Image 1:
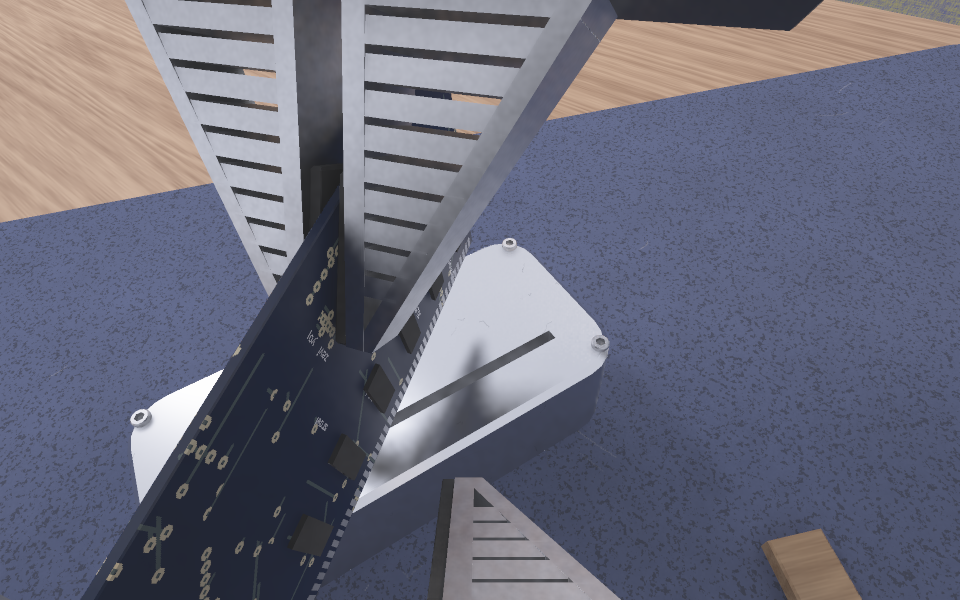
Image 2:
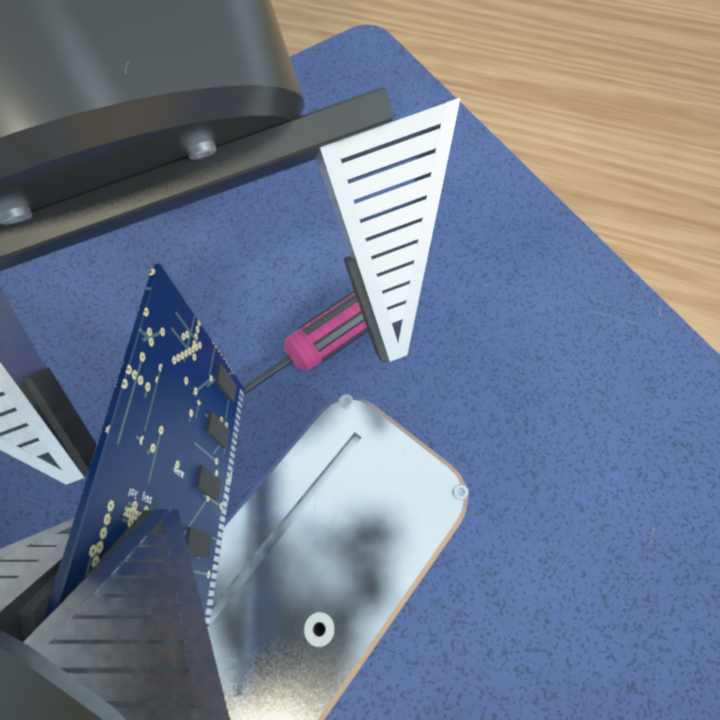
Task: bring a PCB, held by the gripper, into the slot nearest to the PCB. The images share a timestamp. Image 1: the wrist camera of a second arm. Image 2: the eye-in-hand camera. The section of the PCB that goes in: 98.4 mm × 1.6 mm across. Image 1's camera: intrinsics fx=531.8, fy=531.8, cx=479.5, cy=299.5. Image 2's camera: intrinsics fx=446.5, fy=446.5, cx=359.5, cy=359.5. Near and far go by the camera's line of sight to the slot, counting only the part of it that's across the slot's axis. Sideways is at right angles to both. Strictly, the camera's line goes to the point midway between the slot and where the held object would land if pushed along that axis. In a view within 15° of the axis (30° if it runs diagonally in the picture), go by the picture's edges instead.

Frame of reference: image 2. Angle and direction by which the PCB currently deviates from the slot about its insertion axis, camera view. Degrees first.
39.2° counterclockwise

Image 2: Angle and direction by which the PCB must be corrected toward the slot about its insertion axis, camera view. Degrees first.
39.2° clockwise

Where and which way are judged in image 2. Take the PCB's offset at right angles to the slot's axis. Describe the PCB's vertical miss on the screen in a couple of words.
Too far up

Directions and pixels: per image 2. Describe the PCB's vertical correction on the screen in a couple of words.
Move it down

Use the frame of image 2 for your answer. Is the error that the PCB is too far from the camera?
Yes

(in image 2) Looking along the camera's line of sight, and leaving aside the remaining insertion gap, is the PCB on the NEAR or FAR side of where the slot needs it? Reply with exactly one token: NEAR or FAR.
FAR

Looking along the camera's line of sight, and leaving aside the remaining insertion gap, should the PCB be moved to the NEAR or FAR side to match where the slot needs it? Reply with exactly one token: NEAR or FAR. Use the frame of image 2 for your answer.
NEAR

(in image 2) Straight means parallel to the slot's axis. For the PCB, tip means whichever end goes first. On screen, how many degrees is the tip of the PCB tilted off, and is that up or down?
9.4°, down

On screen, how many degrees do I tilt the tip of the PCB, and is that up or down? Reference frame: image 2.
9.4°, up
